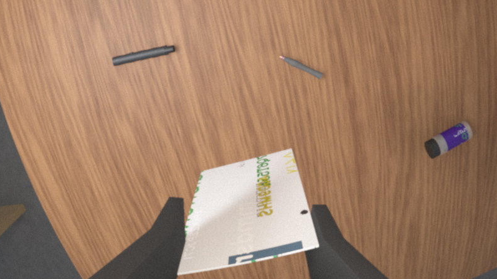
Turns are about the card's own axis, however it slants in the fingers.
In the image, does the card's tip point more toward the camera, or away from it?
Away

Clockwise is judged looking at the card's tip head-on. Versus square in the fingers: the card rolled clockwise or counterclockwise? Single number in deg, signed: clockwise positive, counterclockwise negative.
+19.2

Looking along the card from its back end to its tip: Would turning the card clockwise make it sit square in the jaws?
Yes
